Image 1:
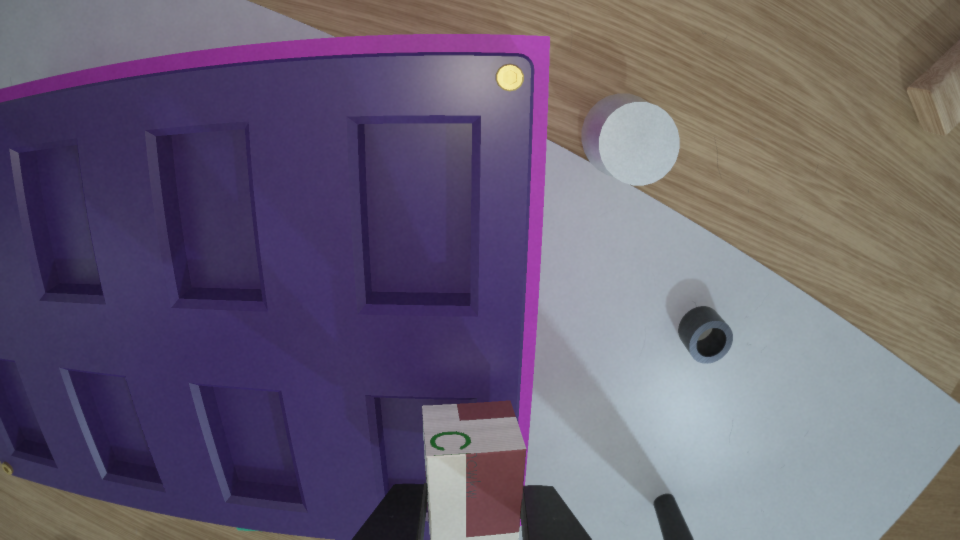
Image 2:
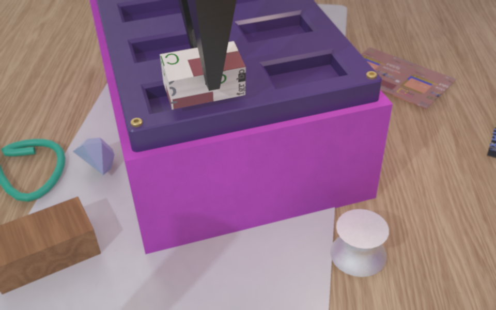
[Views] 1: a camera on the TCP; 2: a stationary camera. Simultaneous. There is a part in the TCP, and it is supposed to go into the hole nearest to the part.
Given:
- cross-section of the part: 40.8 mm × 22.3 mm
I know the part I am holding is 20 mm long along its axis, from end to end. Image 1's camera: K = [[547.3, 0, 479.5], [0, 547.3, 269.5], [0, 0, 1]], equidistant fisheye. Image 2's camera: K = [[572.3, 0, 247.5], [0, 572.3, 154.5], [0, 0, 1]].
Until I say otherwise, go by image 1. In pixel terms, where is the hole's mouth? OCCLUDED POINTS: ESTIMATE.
(423, 465)
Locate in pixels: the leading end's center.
(466, 463)
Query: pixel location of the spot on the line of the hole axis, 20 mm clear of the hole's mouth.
(417, 513)
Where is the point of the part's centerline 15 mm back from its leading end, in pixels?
(473, 501)
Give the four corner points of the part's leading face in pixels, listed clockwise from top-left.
(421, 405), (510, 399), (503, 511), (428, 517)
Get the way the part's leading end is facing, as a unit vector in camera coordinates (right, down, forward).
[-0.14, -0.35, 0.93]
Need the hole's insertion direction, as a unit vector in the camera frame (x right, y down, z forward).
[0.00, -0.35, 0.94]
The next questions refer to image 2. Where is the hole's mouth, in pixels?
(186, 90)
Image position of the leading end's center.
(204, 89)
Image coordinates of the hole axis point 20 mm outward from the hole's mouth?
(183, 60)
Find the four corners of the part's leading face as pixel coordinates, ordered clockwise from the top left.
(163, 82), (233, 69), (245, 95), (171, 109)
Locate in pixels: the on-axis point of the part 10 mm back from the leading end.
(203, 75)
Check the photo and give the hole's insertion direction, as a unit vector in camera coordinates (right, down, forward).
[0.02, 0.75, 0.66]
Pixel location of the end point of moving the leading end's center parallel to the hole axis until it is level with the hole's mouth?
(205, 100)
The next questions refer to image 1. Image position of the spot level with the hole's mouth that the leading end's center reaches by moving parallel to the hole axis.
(466, 446)
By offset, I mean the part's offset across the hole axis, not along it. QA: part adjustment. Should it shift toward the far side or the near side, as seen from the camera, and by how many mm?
Far side, 8.7 mm
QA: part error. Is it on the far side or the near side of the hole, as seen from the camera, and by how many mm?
Near side, 8.7 mm
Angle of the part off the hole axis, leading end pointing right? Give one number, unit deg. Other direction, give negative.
-8
